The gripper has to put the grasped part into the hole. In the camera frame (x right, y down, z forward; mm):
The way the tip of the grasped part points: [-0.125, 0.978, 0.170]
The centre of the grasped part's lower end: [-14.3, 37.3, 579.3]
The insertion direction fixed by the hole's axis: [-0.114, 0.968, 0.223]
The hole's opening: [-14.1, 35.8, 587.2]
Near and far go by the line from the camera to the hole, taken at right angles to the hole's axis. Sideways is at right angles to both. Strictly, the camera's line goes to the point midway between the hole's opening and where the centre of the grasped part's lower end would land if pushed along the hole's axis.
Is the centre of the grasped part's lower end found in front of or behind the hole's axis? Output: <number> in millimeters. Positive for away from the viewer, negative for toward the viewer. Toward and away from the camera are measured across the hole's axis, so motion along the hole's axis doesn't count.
-8.1
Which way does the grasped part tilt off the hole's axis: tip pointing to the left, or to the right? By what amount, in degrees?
1° left
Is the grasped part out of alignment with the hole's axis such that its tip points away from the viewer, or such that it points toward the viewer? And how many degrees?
3° toward
